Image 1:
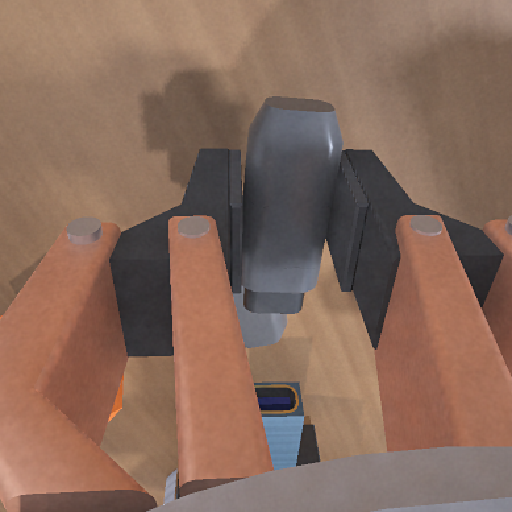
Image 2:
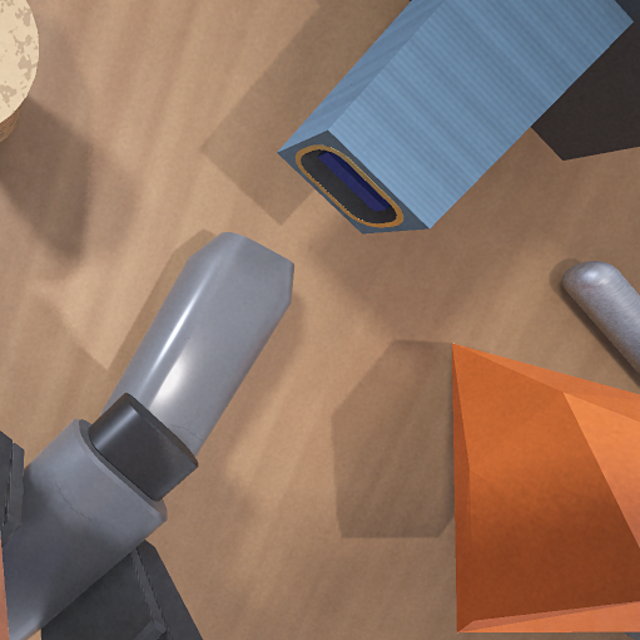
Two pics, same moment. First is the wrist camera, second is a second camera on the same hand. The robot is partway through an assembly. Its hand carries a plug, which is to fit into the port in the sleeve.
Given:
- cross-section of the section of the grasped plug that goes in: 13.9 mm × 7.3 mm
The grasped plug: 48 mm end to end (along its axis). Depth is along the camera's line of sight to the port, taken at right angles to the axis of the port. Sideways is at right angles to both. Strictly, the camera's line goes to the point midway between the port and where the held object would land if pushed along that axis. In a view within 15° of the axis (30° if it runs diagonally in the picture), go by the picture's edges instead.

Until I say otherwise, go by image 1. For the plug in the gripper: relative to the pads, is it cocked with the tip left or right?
Left
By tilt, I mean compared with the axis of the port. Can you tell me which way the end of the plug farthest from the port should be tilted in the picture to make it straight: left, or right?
Left
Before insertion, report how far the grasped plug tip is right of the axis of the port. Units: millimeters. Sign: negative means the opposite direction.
-2.1
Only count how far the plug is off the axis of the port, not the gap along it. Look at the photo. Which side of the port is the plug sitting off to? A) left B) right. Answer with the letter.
A
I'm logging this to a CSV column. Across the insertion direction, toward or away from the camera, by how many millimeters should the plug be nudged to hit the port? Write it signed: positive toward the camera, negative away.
-3.7
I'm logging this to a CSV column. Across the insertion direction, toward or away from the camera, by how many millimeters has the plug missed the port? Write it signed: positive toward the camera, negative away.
3.7
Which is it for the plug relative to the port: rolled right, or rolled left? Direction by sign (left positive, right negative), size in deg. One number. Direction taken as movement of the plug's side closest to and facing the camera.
0.1
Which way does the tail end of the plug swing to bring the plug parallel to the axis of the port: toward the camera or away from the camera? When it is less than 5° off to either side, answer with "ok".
ok
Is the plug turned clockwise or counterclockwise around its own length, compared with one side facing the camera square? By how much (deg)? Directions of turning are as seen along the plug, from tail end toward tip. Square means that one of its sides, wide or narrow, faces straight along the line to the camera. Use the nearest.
Counterclockwise, 10.1°
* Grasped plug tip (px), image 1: (272, 303)
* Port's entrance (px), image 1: (271, 398)
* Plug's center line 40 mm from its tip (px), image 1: (294, 144)
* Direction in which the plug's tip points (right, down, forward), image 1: [-0.10, 0.88, 0.46]
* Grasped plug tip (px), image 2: (162, 427)
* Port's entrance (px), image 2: (347, 187)
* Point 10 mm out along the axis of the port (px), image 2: (292, 246)
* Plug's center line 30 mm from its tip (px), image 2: (20, 558)
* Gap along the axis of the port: 40.2 mm
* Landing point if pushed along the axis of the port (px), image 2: (380, 197)
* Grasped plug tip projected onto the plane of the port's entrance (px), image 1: (262, 409)
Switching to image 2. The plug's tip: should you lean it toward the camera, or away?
away
